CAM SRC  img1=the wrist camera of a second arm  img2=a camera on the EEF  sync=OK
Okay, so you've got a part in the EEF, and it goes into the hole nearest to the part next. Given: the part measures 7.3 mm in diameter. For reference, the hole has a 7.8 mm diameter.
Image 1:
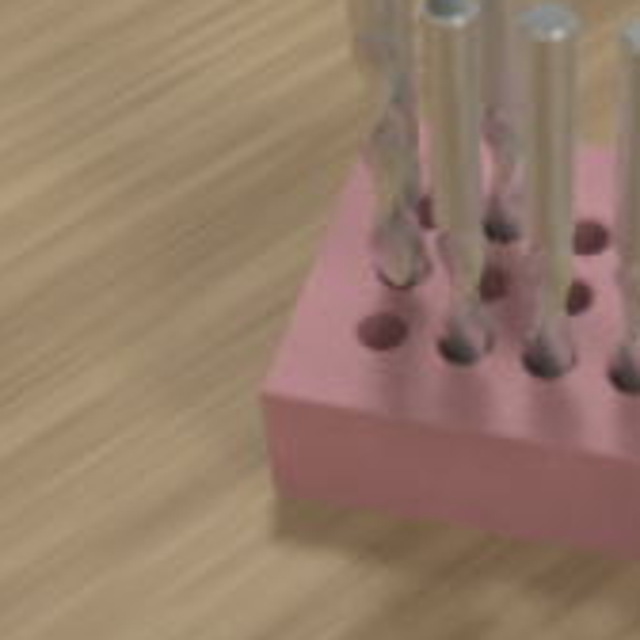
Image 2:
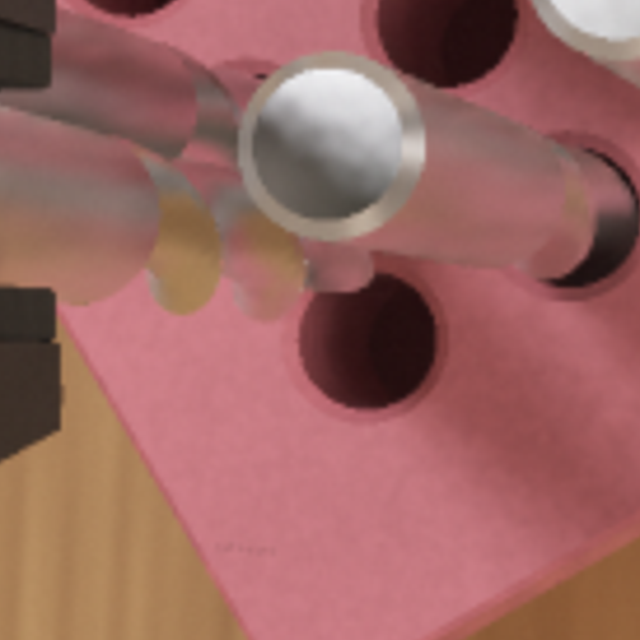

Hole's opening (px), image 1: [381, 327]
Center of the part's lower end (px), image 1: [392, 269]
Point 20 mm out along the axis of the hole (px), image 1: [373, 234]
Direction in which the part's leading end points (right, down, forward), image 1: [0.04, 0.66, 0.75]
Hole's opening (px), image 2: [364, 340]
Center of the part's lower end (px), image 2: [308, 259]
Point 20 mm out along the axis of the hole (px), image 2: [287, 335]
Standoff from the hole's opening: 0.85 cm
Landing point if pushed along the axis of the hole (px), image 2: [340, 263]
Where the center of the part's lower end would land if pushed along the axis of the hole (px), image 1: [395, 308]
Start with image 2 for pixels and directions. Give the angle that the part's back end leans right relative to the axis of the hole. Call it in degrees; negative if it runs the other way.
0.3
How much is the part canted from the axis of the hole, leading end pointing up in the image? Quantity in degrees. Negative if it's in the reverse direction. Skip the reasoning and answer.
-0.2
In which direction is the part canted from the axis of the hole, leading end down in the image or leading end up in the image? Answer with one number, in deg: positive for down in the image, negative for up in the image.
0.2
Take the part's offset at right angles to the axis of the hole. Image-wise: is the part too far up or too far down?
Too far up
